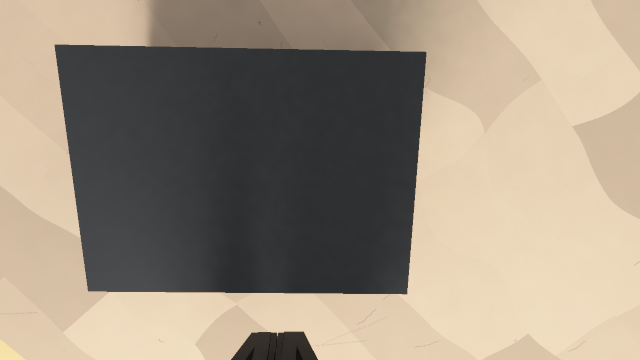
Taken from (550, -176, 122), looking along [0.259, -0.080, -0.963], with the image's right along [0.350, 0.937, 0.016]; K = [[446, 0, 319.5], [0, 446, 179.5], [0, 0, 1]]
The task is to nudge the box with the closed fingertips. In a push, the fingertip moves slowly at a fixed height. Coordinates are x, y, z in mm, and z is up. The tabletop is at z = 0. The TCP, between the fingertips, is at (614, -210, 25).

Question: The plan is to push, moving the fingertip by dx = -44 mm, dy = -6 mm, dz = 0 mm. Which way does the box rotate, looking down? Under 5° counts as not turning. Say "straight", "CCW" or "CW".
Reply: CW

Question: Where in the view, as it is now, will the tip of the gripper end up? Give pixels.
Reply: (181, 208)

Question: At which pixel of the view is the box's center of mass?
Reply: (259, 154)

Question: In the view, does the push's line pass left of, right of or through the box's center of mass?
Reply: Left of it
